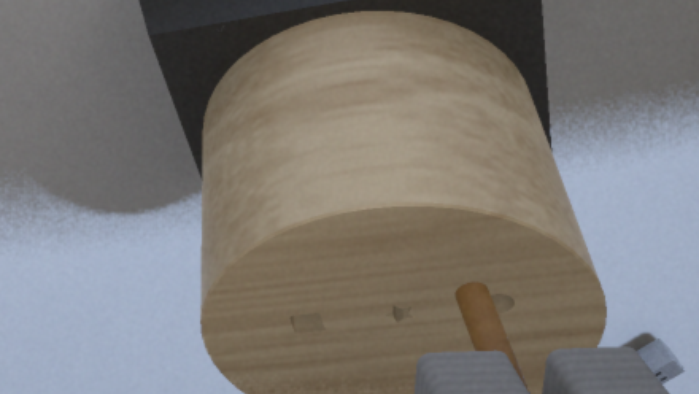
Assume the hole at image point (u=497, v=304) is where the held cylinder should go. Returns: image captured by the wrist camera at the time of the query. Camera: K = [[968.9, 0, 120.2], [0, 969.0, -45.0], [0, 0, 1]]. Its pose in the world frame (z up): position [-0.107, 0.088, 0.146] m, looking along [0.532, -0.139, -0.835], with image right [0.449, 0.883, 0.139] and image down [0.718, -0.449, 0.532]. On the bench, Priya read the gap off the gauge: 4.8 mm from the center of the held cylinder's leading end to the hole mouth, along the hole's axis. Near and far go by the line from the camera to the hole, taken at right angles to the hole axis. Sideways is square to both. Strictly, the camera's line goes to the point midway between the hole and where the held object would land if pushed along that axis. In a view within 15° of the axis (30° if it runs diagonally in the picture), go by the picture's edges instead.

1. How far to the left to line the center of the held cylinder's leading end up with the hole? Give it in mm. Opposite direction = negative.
-2.8
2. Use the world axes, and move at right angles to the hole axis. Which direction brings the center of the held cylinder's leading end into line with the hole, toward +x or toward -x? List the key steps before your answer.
Move to the right ≈ 2.8 mm, along [0.11, 0.97, 0.22]
Move further from the camera ≈ 10.4 mm, along [0.99, -0.11, 0.01]
x: 2.8 × 0.11 + 10.4 × 0.99 = 10.6 mm
=> +x
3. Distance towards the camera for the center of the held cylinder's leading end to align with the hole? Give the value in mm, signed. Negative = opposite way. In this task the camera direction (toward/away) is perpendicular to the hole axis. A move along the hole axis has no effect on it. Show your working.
Tip at (471, 292), hole at (497, 304)
Gap along the axis ≈ 4.8 mm
Pushed straight in, it lands at (463, 260)
Its miss has a component of 47.9 px nearer to the camera
Scale that way ≈ 4.61 px/mm
Offset = 47.9 / 4.61 = 10.4 mm
=> -10.4
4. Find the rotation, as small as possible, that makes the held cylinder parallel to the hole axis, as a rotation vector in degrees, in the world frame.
[6, 0, 0]
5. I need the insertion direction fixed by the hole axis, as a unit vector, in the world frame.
[0.04, 0.22, -0.97]
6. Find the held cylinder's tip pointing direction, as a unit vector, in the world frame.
[0.04, 0.11, -0.99]
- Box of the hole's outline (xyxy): [480, 294, 514, 313]
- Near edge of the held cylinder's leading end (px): (468, 282)
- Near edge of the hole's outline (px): (495, 294)
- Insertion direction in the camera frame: [0.08, -0.59, 0.80]
